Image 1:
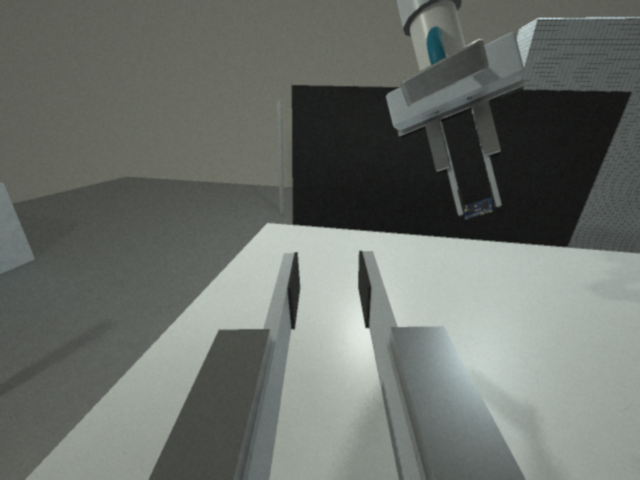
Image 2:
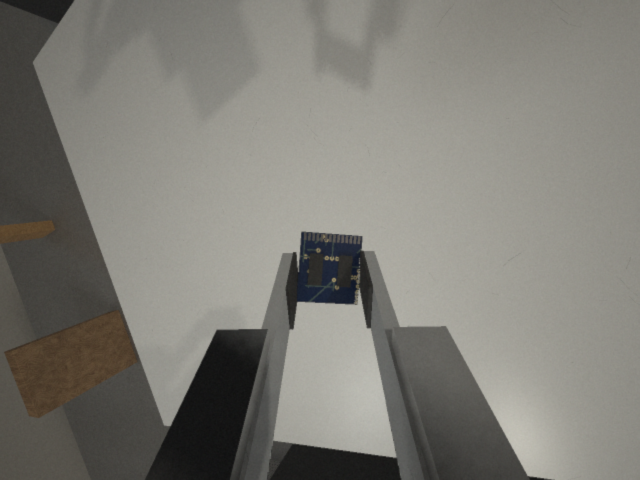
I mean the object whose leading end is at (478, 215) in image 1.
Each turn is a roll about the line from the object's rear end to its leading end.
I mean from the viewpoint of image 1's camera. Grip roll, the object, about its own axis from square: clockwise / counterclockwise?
Counterclockwise
